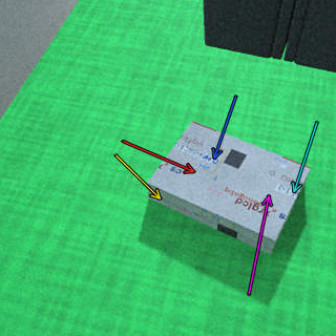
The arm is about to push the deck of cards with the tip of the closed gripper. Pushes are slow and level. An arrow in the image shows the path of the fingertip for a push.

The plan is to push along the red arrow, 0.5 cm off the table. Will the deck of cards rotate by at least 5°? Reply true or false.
false
